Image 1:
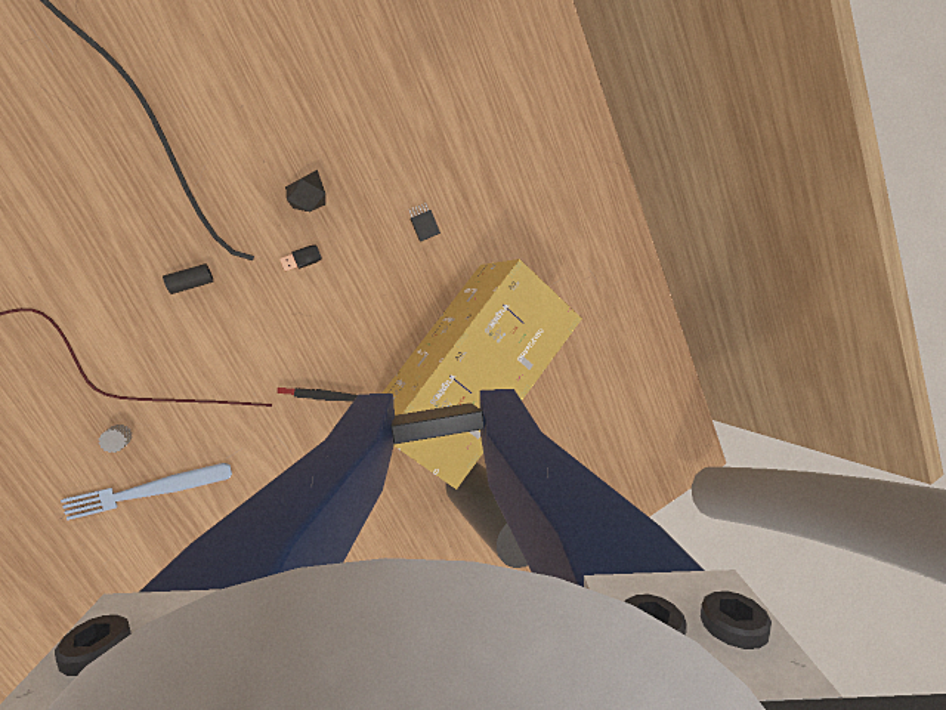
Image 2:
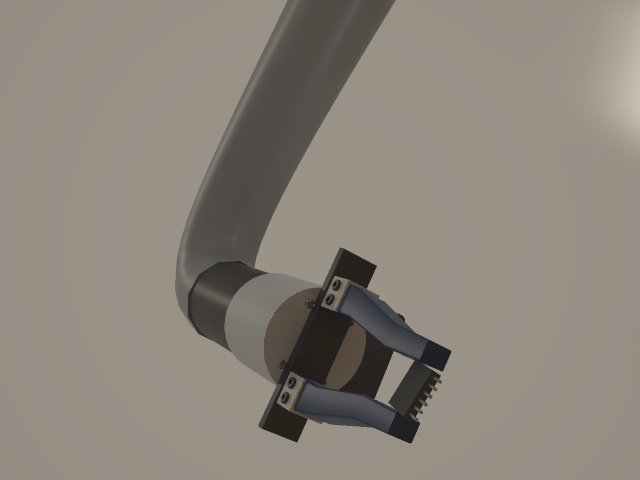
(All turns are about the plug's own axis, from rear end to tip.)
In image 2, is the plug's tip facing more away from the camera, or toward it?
toward
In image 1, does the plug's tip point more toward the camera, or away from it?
away
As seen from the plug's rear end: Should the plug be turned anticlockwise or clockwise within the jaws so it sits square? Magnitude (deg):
clockwise, 7°
